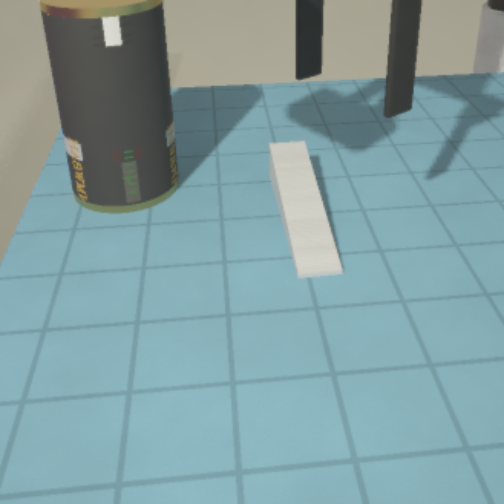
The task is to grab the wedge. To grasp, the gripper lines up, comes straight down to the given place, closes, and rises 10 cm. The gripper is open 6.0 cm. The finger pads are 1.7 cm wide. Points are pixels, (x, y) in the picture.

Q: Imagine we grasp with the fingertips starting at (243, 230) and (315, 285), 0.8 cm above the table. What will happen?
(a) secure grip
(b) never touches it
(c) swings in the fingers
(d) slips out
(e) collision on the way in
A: b
